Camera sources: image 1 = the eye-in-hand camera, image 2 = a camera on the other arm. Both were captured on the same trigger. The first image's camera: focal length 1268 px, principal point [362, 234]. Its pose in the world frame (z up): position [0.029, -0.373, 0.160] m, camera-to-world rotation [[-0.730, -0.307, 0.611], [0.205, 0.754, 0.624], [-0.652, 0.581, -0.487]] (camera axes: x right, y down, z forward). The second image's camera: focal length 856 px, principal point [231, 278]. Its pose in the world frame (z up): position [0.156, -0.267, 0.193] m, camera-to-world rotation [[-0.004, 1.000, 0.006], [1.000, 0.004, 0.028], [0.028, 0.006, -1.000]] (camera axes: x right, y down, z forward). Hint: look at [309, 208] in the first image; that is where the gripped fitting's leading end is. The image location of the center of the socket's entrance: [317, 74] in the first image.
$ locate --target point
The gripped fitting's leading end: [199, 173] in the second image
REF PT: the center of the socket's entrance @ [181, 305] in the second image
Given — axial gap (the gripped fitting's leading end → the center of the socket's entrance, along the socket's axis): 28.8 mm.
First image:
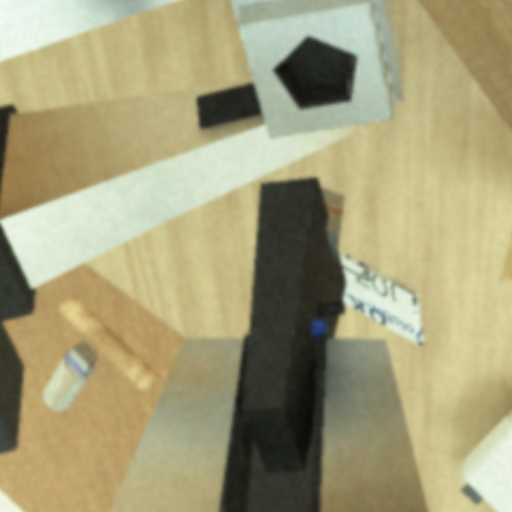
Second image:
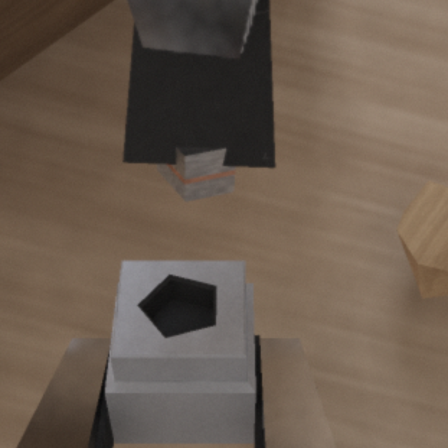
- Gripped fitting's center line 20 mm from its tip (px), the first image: [293, 311]
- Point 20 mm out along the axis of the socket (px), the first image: [314, 148]
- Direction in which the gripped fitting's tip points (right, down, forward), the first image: [0.06, -0.66, 0.75]
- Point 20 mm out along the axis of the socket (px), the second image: [174, 214]
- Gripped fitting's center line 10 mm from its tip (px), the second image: [200, 117]
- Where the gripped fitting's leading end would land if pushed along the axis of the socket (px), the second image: [204, 311]
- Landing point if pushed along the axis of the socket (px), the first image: [314, 96]
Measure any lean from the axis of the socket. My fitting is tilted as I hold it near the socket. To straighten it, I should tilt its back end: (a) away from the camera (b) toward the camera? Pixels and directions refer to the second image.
a
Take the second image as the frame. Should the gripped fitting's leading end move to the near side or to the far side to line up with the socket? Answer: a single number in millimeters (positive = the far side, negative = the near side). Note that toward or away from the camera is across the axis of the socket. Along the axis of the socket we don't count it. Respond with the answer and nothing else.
1.6
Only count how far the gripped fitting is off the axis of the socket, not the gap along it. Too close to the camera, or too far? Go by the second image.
Too close.
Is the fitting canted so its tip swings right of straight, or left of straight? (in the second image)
Left
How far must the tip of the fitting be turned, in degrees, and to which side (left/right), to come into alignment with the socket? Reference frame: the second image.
2 degrees, right
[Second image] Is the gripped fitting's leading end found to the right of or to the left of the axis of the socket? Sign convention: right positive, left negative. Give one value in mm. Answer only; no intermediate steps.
3.7
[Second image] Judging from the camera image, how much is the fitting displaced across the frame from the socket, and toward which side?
3.7 mm toward the right
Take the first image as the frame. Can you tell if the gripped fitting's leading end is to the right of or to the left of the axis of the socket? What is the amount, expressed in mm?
Left, 0.3 mm
